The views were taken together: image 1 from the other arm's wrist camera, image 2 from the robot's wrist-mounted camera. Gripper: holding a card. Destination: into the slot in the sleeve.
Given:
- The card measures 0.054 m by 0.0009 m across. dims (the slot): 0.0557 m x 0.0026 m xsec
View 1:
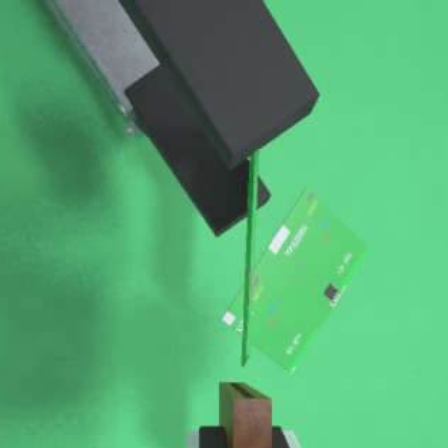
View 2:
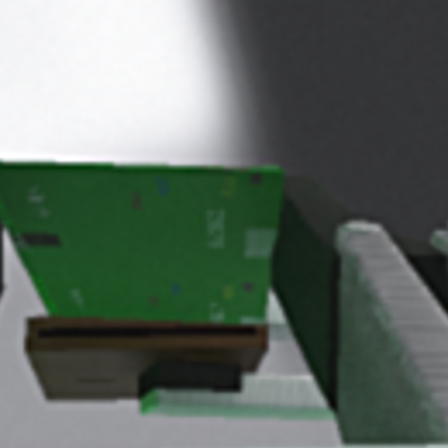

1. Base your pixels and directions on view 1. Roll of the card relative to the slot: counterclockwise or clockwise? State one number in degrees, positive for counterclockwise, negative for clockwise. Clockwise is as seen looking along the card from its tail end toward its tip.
-5
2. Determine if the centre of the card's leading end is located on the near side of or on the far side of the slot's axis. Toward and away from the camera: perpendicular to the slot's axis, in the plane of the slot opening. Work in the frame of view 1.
Near side
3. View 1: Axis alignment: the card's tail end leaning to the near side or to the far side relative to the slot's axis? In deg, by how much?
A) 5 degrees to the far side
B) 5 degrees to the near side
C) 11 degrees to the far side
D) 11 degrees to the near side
A
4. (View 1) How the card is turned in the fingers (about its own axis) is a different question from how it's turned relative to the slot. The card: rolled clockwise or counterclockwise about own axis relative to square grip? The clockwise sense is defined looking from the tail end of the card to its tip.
Clockwise
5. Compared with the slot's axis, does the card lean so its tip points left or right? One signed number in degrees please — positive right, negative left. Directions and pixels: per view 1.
-2
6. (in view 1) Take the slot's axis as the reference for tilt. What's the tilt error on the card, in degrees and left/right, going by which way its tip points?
2° left
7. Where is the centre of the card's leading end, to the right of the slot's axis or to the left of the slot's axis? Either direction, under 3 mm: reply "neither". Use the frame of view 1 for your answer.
neither
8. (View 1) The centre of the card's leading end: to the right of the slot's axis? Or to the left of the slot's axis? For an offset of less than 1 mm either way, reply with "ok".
Right
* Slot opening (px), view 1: (239, 388)
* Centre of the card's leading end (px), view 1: (244, 362)
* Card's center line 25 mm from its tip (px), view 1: (248, 278)
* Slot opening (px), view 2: (147, 331)
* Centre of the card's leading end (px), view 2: (156, 318)
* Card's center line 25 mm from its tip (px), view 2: (149, 284)
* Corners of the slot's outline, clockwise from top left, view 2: (37, 328), (255, 325), (256, 335), (37, 338)
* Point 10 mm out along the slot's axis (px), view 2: (147, 321)
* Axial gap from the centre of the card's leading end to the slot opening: 7.8 mm
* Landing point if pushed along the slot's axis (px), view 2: (155, 326)
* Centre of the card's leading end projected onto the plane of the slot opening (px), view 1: (244, 389)
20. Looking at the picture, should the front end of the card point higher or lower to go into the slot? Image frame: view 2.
higher
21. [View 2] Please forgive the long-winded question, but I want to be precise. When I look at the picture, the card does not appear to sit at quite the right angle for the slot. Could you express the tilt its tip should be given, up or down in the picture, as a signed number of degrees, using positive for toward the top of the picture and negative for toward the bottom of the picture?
+2°
